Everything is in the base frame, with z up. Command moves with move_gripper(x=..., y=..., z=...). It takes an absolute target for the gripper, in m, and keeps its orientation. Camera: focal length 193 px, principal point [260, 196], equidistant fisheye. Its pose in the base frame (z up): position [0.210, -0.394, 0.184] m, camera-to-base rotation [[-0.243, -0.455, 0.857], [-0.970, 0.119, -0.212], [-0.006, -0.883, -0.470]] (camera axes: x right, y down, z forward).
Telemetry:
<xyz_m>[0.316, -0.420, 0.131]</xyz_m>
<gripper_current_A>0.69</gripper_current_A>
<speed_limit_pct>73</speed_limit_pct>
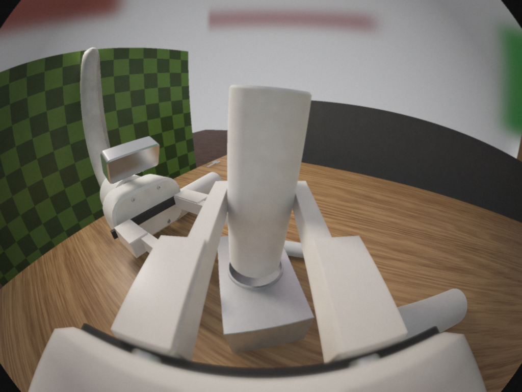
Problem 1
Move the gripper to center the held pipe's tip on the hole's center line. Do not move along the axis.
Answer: move_gripper(x=0.316, y=-0.420, z=0.131)

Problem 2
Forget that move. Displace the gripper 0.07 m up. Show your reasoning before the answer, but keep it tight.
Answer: Now at [0.316, -0.420, 0.131]
Move by [0.000, 0.000, 0.070]
x: 0.316 + 0.000 = 0.316
y: -0.420 + 0.000 = -0.420
z: 0.131 + 0.070 = 0.201
Answer: move_gripper(x=0.316, y=-0.420, z=0.201)
